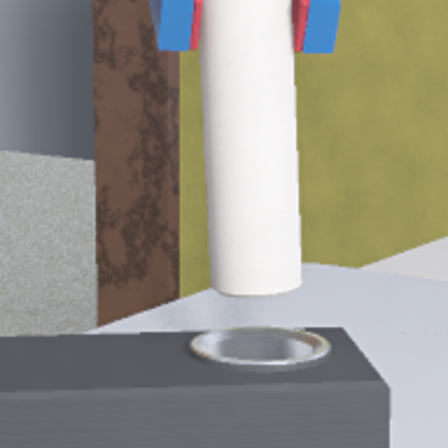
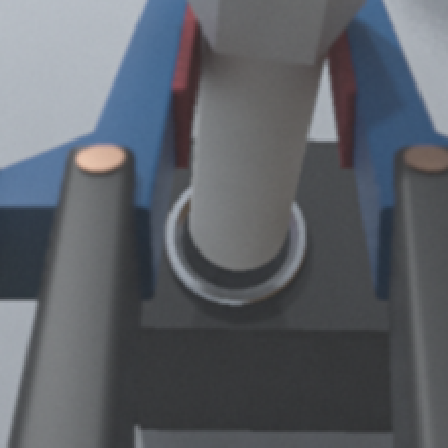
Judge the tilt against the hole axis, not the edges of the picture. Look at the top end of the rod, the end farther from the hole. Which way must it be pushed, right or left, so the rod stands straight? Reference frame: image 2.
Left
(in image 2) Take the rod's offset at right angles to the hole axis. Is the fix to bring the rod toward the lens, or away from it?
Away from the lens, 3.5 mm.
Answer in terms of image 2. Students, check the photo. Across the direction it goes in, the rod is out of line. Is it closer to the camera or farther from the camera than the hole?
Closer
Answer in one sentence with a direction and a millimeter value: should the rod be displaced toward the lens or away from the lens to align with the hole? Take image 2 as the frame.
It should be displaced 3.5 mm away from the lens.
